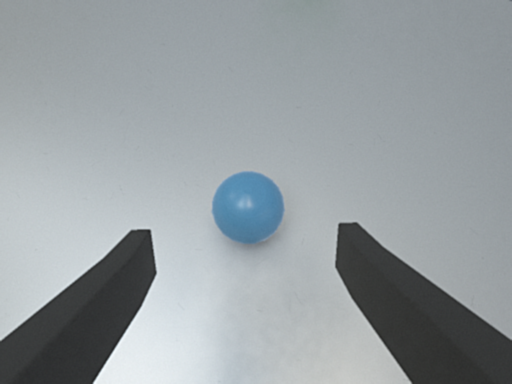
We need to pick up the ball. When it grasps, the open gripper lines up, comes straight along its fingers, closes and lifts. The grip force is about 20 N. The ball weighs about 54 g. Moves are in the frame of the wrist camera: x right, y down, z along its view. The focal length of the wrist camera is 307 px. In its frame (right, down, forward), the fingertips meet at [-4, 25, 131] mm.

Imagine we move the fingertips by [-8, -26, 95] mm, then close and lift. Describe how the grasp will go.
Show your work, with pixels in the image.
Open fingertips: [186, 191] and [292, 188]
Their height above the table: 43 mm
Way in: clear.
The fingers overlap it by 22 mm from their tips.
Width at the pads: 52 mm
Once gripped, the pads press on it about 10° from head-on.
Weight: about 54 g
Center of mass: [248, 207]
The pads can hold that.
Answer: It's held firmly, and lifts cleanly.

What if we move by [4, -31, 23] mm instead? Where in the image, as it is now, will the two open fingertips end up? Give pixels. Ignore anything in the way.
[178, 180] and [332, 176]

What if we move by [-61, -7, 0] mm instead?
[9, 236] and [194, 230]

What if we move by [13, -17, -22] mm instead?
[171, 216] and [388, 209]

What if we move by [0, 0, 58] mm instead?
[185, 233] and [312, 229]
